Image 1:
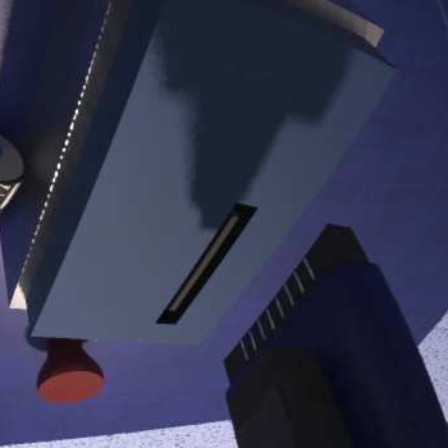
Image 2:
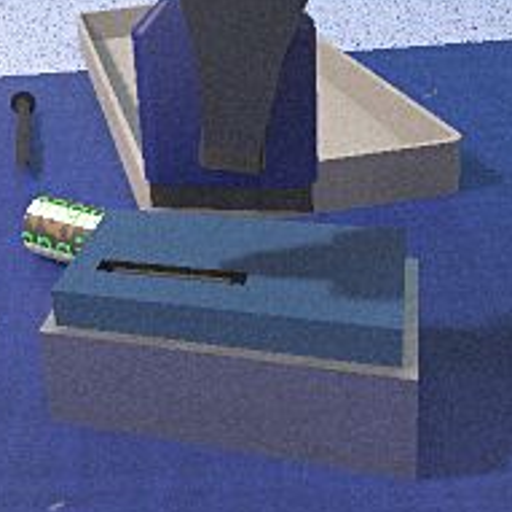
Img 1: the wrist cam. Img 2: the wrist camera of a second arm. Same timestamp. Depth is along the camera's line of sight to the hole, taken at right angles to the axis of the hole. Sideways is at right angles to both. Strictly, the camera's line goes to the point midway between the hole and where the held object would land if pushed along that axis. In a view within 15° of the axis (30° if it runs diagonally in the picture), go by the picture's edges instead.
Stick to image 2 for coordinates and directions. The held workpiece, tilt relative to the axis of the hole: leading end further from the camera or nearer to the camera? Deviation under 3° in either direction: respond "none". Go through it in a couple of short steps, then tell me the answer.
Leading end at [231, 205]
10 mm back along its center line: [228, 162]
If it were straight, that would be at [229, 162]
The difference has a component of 0.1 px further from the camera
At about 2.0 px/mm, that's 0.1 / 2.0 = 0.0 mm
Its tail end leans asin(0.0 / 10) = 0° that way
Final answer: none
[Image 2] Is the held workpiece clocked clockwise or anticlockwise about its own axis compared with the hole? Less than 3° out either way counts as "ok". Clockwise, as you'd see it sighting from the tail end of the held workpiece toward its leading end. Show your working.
Across its leading end, its midline runs from [153, 203] to [313, 208]
Matched to the hole, that would run from [154, 200] to [313, 211]
So it's rolled about 4° anticlockwise
Final answer: Anticlockwise
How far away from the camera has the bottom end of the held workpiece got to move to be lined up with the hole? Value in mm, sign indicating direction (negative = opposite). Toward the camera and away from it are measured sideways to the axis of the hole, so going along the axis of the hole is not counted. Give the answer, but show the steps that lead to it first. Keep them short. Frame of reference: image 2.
Image 2: leading end at [231, 205], hole at [170, 271]
Image 1: leading end at [281, 301], hole at [203, 271]
Let g be the gap along the axis, d the offset away from image 2's camera, and s the offset to the right in image 2
s ≈ 14.1 mm
In image 2 it looks 12.7 mm out along the axis: 0.86 g + 0.52 d - 0.02 s = 12.7
In image 1 it looks 10.1 mm across the axis (right is positive): -0.89 d + 0.45 s = 10.1
Solving: g = 17.6 mm, d = -4.2 mm
Final answer: 4.2
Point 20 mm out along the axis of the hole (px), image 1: [235, 365]
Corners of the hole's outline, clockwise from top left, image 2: [102, 259], [248, 273], [244, 285], [95, 270]
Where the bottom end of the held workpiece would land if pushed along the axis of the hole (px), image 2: [235, 279]
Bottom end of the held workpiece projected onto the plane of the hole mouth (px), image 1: [242, 215]
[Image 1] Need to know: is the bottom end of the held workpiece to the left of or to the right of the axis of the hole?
Right
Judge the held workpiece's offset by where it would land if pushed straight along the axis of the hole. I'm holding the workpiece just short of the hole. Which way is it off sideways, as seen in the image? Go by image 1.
Right.
